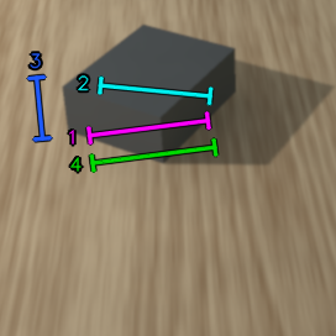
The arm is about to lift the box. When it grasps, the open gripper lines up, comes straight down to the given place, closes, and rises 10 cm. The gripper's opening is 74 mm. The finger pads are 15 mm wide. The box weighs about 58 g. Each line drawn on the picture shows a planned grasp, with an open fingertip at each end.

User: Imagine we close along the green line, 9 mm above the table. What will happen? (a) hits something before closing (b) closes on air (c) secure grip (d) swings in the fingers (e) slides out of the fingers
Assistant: e
